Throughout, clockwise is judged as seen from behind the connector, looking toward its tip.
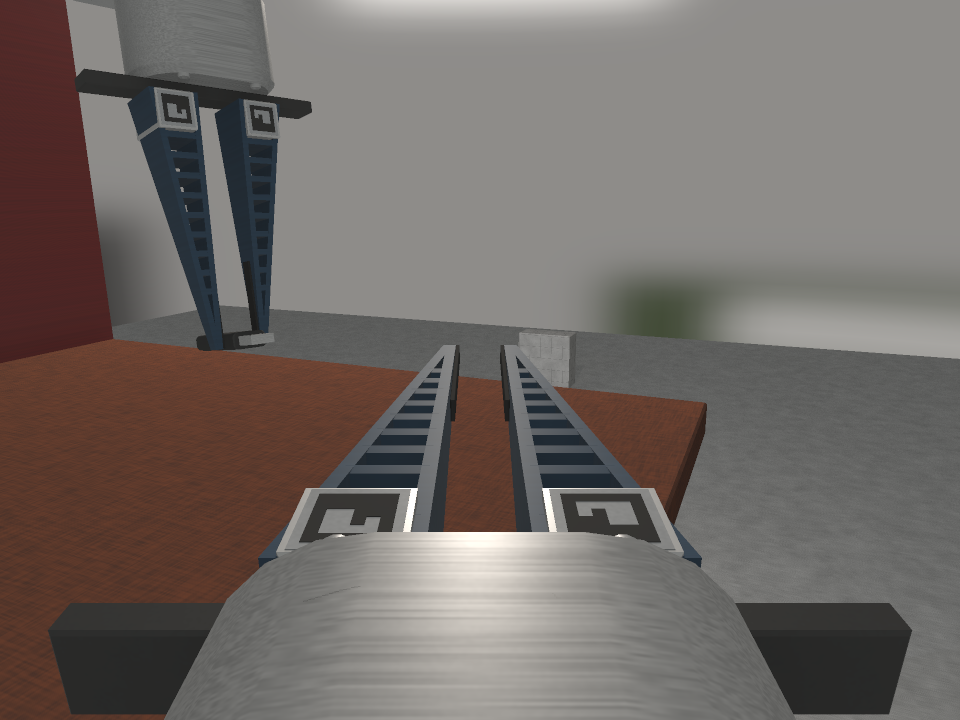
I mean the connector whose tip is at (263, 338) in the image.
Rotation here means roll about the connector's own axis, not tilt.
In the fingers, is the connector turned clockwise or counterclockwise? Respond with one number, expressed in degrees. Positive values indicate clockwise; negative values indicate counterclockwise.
0.0
